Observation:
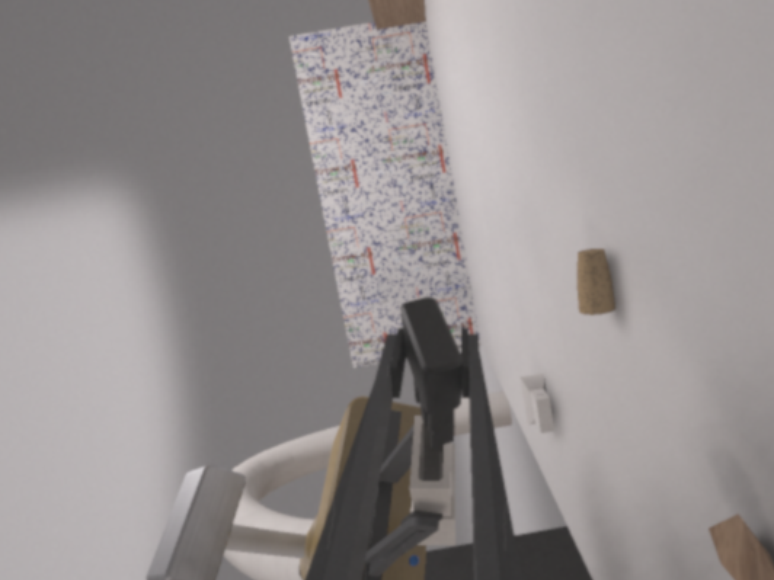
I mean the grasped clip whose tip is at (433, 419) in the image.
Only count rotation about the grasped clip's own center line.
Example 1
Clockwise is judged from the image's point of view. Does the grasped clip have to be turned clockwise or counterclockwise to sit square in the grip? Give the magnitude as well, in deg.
Clockwise, 19.8°
